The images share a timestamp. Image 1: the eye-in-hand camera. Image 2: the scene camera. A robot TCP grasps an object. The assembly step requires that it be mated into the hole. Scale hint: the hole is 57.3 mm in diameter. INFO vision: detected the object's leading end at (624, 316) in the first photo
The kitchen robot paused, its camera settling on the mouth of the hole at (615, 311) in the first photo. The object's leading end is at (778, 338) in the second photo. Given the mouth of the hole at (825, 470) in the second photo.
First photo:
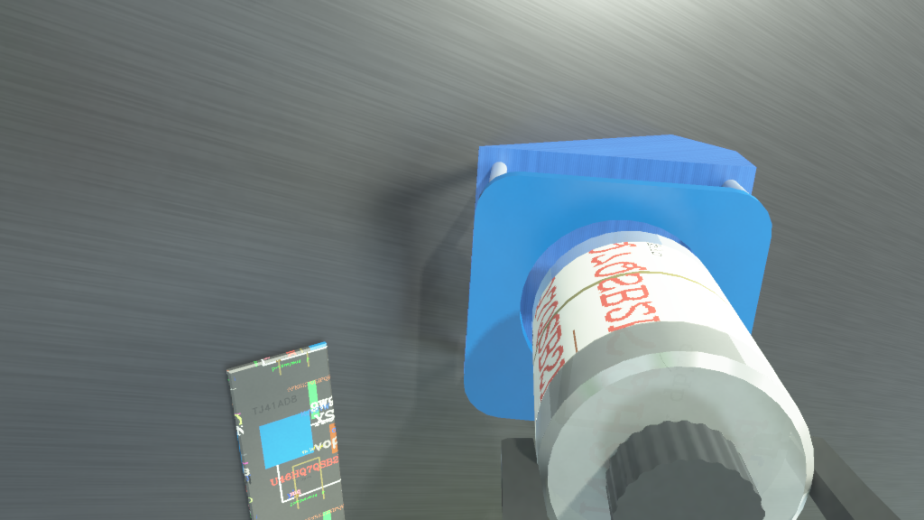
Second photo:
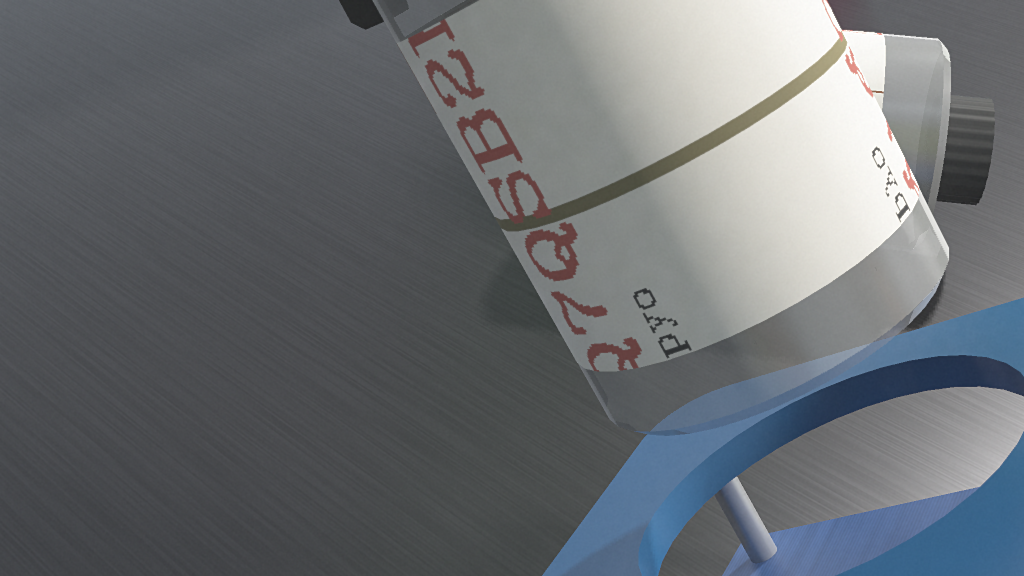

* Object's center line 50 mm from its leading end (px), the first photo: (653, 410)
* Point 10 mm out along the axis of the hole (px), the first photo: (619, 325)
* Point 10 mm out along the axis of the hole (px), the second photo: (792, 408)
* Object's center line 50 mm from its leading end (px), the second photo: (604, 12)
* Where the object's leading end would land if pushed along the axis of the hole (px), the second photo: (836, 447)
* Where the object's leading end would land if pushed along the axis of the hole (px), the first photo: (617, 292)

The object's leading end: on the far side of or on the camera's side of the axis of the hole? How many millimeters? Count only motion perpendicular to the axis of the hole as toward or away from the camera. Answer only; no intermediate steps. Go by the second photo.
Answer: Far side, 5 mm

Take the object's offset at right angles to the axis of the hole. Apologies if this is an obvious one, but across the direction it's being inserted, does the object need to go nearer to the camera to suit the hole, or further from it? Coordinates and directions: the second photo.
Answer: nearer

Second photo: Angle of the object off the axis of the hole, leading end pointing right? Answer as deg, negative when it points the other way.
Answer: -0.3

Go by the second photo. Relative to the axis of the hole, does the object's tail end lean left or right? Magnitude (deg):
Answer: Right, 0.3°

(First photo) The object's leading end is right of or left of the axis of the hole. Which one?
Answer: Right

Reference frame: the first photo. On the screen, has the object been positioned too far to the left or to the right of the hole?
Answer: It has been positioned too far to the right.
